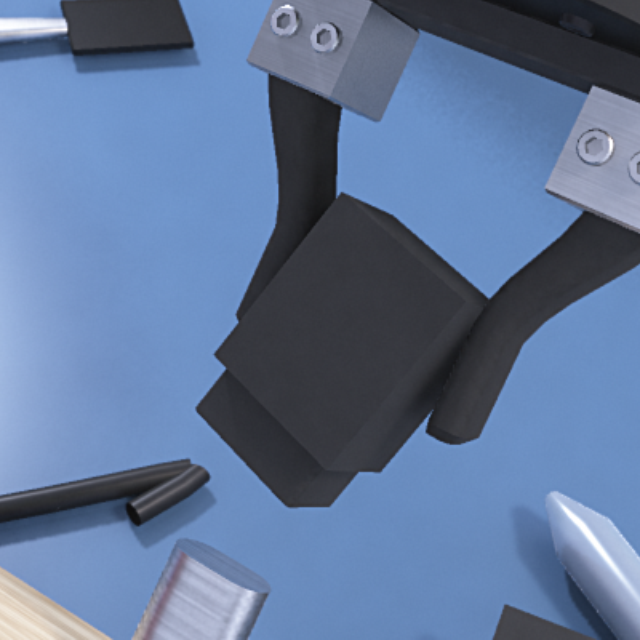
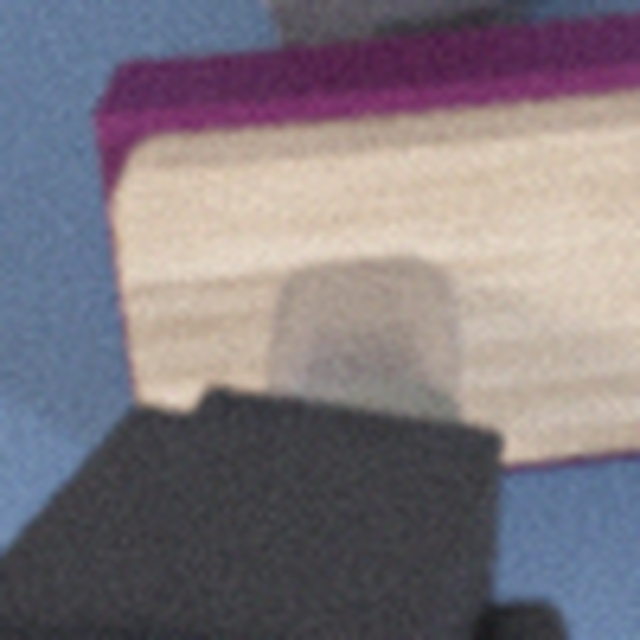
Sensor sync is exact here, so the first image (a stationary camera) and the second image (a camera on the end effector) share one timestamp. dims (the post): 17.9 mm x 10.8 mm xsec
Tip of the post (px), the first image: [223, 565]
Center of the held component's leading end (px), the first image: [262, 458]
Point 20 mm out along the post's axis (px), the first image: [272, 457]
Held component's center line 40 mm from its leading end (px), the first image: [418, 266]
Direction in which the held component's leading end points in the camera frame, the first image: [-0.60, 0.77, 0.20]
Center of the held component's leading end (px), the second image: [349, 495]
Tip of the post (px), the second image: [360, 436]
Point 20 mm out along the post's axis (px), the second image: [355, 550]
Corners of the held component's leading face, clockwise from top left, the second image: [204, 378], [506, 426], [494, 605], [202, 555]
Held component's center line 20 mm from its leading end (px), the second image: [266, 629]
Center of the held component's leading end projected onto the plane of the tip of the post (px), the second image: [354, 384]
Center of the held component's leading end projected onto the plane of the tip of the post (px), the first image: [211, 569]
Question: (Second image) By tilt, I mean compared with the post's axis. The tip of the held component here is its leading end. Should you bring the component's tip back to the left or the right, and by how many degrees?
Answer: The left, 14.5°
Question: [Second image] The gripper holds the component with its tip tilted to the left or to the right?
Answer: The tip is tilted to the right.
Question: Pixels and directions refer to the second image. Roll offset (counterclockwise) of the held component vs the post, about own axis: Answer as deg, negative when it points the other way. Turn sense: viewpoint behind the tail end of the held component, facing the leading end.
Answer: -8.1
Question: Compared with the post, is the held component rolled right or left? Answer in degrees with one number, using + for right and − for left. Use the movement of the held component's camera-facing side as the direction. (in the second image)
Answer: 8.1
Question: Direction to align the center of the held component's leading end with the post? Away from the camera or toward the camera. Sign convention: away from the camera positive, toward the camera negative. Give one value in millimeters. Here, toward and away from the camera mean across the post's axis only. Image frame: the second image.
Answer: 5.0
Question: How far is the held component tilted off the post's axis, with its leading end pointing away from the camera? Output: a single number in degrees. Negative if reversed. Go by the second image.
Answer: -1.7
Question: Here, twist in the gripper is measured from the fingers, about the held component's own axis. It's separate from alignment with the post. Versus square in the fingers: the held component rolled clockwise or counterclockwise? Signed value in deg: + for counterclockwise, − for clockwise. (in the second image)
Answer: 0.2
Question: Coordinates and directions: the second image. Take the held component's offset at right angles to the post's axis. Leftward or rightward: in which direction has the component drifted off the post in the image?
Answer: Leftward
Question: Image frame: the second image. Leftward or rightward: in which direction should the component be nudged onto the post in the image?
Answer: Rightward
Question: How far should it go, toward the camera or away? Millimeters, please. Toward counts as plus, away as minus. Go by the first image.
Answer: -4.8 mm
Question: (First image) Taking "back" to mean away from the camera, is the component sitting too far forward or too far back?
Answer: too far forward
